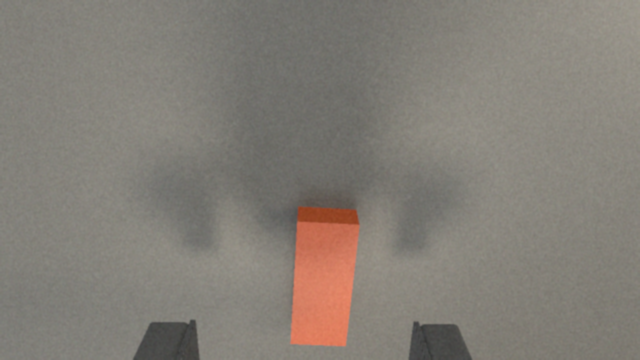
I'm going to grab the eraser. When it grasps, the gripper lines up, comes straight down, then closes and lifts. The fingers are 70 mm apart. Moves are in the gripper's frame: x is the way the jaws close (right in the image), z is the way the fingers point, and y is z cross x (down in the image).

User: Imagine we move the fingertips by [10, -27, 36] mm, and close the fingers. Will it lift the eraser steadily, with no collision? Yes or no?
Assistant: Yes

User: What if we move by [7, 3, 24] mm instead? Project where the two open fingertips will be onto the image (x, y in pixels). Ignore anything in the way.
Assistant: [230, 300] and [414, 302]
